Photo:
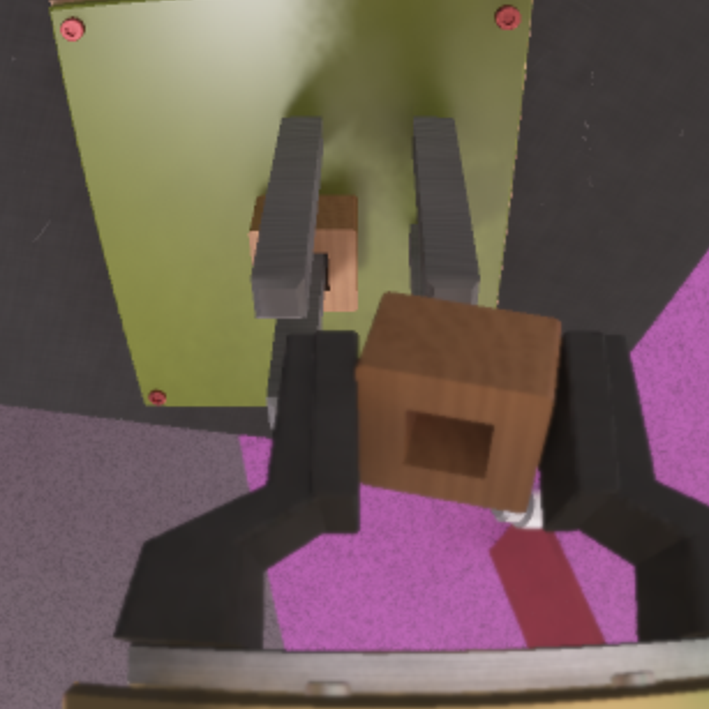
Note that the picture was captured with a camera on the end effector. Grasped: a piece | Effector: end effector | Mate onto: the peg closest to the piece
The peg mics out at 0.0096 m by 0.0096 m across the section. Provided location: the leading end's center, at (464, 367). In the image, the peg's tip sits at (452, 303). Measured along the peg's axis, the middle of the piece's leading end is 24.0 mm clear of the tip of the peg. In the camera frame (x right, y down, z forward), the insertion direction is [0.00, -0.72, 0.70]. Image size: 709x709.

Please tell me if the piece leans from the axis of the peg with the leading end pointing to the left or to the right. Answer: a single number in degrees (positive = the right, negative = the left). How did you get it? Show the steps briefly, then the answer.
Leading end at (464, 367)
10 mm back along its center line: (453, 415)
If it were straight, that would be at (470, 417)
The difference has a component of 16.0 px to the left
At about 6.94 px/mm, that's 16.0 / 6.94 = 2.3 mm
Its tail end leans asin(2.3 / 10) = 13° that way, so its leading end points to the right
=> +13
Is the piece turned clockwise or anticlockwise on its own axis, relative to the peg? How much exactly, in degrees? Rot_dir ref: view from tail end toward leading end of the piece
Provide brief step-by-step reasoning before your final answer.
Across its leading end, its midline runs from (381, 353) to (549, 382)
Matched to the peg, that would run from (381, 353) to (549, 382)
So it's rolled about 0°
=> 0 degrees
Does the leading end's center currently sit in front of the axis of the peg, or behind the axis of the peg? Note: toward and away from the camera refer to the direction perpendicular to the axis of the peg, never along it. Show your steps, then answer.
Leading end at (464, 367), peg at (452, 303)
Gap along the axis ≈ 24.0 mm
Pushed straight on, it lands at (453, 269)
Its miss has a component of 33.2 px toward the viewer
Scale that way ≈ 4.34 px/mm
Offset = 33.2 / 4.34 = 7.6 mm
=> In front
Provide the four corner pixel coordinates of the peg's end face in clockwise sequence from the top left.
(434, 288), (472, 288), (469, 317), (432, 317)
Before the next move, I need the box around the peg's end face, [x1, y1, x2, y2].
[432, 288, 472, 317]
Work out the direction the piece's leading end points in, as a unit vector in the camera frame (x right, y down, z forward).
[0.23, -0.70, 0.68]
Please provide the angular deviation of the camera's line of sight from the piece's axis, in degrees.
45 degrees
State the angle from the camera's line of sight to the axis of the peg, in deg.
41 degrees
